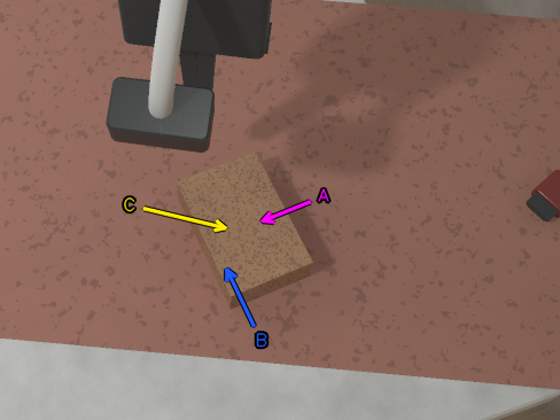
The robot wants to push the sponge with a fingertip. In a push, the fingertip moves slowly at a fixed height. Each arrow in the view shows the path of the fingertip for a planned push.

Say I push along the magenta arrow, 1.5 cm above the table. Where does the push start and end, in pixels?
From [309, 202] to [262, 220]

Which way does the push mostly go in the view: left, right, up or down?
left

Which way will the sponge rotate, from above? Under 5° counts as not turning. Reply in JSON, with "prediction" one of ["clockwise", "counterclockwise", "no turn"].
{"prediction": "no turn"}
